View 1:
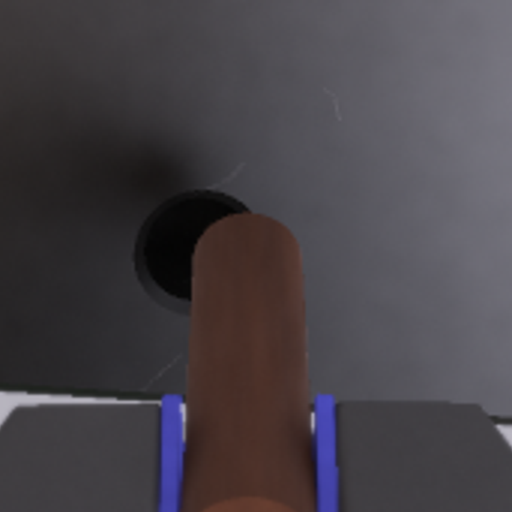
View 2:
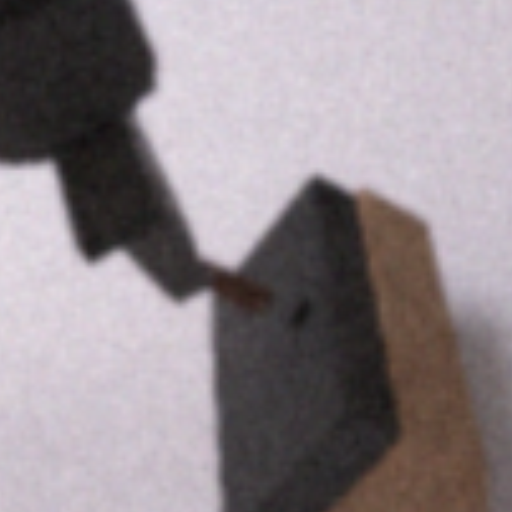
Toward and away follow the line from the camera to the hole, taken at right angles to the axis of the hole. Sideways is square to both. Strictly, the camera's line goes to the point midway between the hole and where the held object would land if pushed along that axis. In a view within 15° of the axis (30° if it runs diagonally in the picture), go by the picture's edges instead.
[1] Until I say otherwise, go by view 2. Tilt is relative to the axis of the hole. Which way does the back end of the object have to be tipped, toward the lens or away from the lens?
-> Away from the lens

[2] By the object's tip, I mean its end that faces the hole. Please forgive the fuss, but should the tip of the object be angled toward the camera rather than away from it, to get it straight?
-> Yes

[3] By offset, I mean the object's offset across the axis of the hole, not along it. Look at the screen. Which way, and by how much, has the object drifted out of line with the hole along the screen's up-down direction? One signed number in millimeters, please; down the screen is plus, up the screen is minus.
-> +1.4 mm

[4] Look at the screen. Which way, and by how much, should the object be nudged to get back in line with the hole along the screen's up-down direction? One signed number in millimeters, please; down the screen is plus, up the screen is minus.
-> -1.4 mm

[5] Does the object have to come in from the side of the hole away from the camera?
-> Yes

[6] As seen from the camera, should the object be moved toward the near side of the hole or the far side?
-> near
